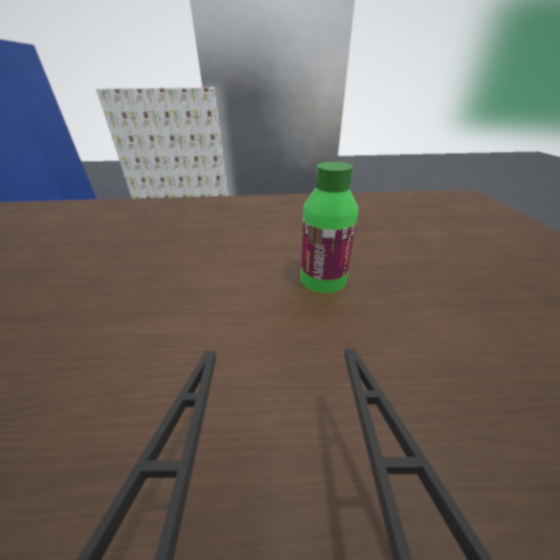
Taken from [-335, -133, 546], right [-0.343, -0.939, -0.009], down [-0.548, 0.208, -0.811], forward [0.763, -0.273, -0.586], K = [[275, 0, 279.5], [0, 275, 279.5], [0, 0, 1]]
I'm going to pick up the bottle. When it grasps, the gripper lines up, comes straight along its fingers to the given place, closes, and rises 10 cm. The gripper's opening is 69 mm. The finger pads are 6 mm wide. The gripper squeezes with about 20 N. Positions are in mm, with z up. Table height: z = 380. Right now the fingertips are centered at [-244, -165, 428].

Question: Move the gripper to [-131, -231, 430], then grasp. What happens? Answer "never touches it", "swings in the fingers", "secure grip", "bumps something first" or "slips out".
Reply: bumps something first

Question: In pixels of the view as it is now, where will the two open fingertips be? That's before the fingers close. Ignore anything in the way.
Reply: [267, 238] and [343, 237]

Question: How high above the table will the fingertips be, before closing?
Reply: 50 mm

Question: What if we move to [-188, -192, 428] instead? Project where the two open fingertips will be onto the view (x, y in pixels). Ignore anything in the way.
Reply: [241, 284] and [337, 283]

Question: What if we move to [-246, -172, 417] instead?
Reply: [230, 364] and [354, 362]

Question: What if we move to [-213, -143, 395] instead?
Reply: [182, 360] and [285, 358]
